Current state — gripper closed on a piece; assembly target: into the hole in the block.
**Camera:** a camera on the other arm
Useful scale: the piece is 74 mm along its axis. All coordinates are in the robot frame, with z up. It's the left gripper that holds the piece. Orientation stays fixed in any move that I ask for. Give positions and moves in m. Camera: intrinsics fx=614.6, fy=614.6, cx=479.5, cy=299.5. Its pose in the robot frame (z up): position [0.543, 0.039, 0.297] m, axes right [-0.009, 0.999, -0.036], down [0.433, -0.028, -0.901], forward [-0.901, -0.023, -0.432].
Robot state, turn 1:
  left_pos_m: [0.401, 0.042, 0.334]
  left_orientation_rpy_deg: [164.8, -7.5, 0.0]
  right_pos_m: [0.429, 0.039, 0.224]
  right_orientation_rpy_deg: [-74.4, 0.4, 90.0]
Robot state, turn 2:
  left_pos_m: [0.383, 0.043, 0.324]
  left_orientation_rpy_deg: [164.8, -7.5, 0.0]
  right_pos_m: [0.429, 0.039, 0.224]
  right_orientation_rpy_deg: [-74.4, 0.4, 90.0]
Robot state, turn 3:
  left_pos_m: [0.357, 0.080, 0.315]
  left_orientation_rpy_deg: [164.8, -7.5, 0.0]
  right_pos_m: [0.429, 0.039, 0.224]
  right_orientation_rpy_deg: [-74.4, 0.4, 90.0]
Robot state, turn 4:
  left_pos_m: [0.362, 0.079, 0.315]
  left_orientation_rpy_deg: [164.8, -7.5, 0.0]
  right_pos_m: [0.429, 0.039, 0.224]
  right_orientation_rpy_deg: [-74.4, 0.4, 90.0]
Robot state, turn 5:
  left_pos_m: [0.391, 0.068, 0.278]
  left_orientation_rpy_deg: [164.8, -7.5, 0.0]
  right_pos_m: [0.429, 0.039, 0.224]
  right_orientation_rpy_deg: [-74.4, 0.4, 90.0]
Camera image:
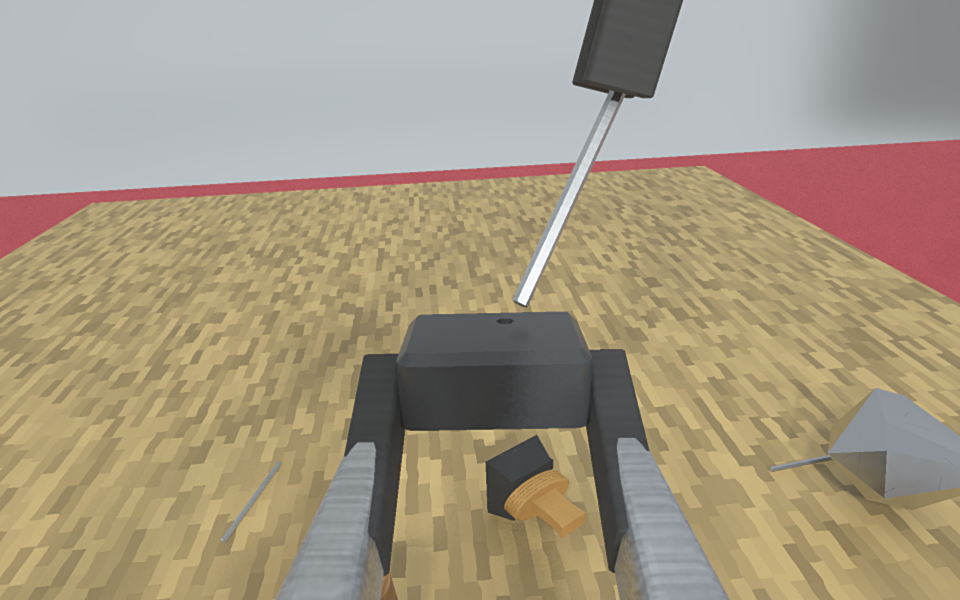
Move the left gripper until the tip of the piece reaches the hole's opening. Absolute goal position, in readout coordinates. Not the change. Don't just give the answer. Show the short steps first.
Now at [0.391, 0.068, 0.278]
Move by [0.001, -0.003, -0.004]
x: 0.391 + 0.001 = 0.392
y: 0.068 - 0.003 = 0.065
z: 0.278 - 0.004 = 0.274
=> [0.392, 0.065, 0.274]

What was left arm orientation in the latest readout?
[164.8, -7.5, 0.0]
